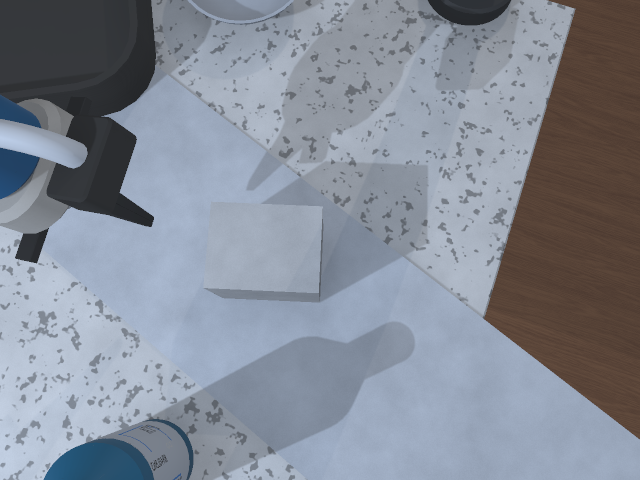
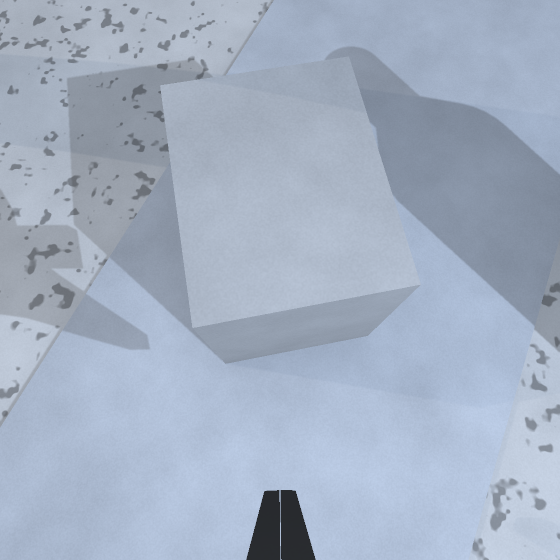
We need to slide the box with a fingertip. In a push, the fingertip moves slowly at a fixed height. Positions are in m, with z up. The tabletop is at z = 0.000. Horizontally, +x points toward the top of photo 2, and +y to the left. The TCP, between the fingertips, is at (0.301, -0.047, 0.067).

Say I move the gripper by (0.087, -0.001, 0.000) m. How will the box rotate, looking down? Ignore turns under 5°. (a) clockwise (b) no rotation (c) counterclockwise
b

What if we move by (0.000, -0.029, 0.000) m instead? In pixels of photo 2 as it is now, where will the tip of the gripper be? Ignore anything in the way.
(384, 497)

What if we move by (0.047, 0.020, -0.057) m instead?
(234, 356)
